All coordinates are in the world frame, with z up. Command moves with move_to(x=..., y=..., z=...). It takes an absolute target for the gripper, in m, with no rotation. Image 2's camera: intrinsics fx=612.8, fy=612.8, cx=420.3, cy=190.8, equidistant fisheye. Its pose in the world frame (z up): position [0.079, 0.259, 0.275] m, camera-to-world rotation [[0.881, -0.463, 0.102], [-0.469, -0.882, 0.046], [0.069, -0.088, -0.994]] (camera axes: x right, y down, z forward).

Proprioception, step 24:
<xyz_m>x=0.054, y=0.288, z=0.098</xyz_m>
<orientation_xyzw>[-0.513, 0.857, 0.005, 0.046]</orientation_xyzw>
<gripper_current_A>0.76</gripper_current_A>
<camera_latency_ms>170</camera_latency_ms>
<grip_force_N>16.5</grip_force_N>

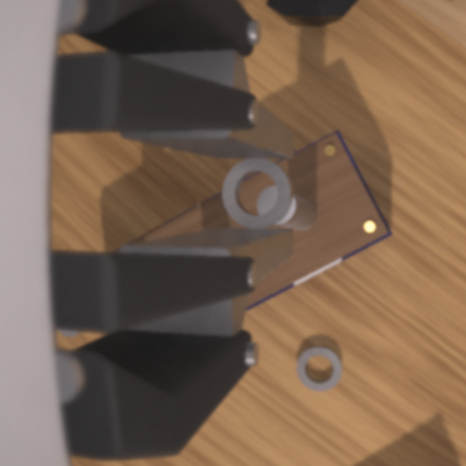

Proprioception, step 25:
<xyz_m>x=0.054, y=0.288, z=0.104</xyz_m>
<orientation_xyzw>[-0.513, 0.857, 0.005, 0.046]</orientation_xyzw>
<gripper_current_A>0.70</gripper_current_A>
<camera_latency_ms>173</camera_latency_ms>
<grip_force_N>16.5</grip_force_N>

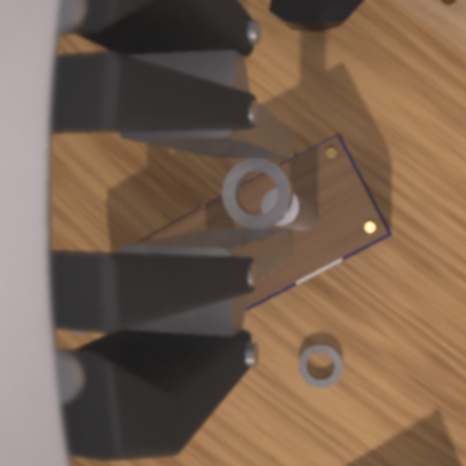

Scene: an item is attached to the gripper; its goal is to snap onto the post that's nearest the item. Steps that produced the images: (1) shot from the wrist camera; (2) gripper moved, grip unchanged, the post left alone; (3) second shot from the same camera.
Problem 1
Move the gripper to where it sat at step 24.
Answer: move_to(x=0.054, y=0.288, z=0.098)
